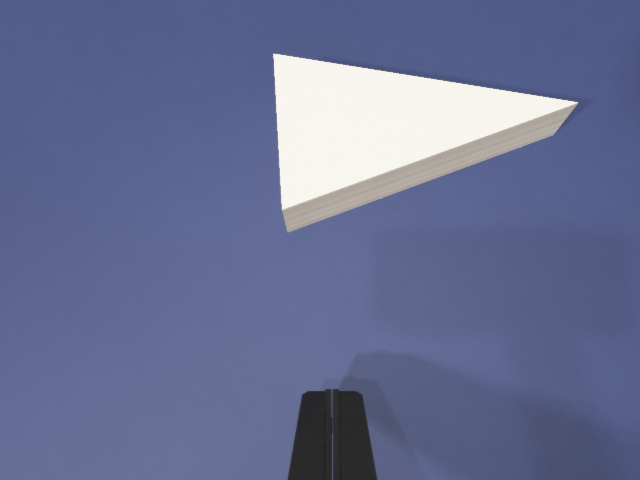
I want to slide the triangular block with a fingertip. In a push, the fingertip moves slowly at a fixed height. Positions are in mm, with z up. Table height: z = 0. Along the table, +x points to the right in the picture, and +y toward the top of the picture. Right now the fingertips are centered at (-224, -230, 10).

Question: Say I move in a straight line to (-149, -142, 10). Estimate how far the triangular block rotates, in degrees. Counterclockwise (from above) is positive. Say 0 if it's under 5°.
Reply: 9

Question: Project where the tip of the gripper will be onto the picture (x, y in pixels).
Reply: (605, 58)

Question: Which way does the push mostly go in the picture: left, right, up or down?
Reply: up

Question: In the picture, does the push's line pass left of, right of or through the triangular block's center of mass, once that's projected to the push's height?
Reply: Right of it
